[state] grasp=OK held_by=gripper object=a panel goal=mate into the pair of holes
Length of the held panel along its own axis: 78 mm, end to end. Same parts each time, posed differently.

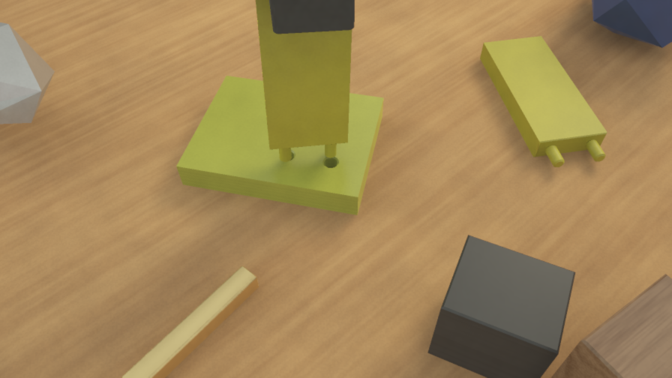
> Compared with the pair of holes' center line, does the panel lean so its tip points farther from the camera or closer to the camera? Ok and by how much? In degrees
Closer, 6 degrees
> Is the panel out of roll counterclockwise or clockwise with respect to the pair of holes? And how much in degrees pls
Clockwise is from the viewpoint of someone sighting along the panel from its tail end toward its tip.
Counterclockwise, 22 degrees
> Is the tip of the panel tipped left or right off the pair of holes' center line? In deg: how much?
Left, 2 degrees
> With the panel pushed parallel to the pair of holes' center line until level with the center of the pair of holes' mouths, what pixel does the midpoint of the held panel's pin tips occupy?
[308, 158]

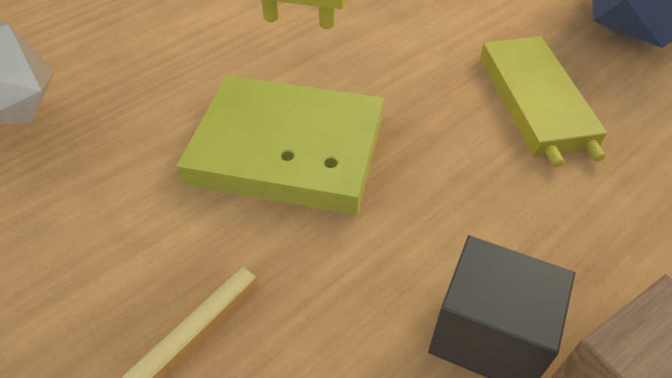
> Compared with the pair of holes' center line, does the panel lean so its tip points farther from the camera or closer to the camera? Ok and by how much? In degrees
0 degrees
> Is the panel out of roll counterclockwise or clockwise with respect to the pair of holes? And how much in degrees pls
0 degrees
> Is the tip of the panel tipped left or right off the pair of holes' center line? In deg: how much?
0 degrees
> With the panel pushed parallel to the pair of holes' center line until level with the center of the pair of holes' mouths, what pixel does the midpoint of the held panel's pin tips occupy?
[308, 158]

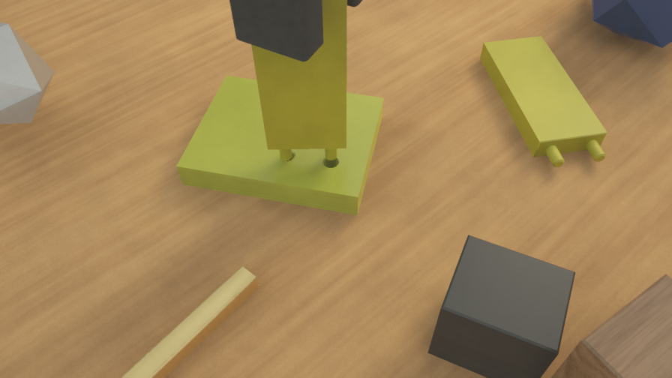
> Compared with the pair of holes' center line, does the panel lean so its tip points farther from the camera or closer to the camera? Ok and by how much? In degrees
0 degrees
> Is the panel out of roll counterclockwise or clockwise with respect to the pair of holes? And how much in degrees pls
Counterclockwise, 13 degrees
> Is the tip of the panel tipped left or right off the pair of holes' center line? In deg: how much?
0 degrees
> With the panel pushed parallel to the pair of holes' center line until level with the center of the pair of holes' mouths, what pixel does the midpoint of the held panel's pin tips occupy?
[308, 158]

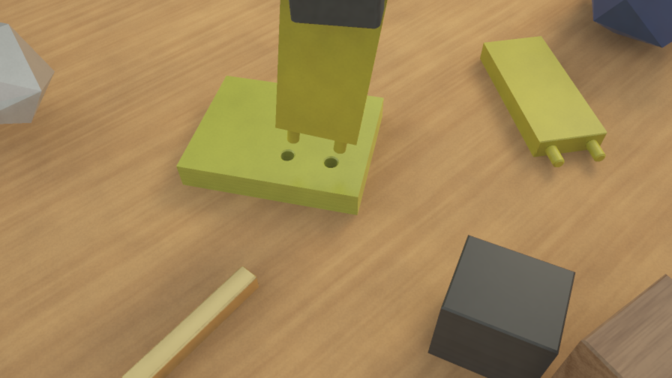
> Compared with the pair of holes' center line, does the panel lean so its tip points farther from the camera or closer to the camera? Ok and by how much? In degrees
Farther, 2 degrees
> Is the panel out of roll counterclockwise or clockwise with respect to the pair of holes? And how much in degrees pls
Counterclockwise, 2 degrees
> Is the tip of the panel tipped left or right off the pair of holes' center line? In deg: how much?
Left, 7 degrees
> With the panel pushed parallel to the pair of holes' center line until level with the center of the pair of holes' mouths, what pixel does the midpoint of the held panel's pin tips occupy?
[317, 166]

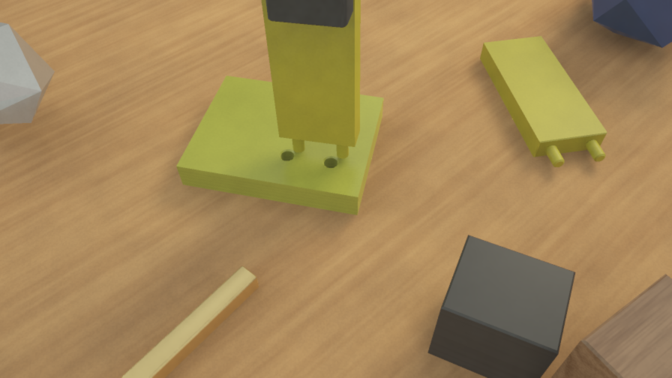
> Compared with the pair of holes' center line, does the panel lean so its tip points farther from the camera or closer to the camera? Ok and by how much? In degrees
Closer, 5 degrees
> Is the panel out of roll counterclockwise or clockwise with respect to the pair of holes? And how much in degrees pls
0 degrees
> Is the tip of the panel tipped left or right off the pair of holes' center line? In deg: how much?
Right, 1 degree
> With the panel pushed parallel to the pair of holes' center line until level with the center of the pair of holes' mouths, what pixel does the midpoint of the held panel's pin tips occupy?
[320, 154]
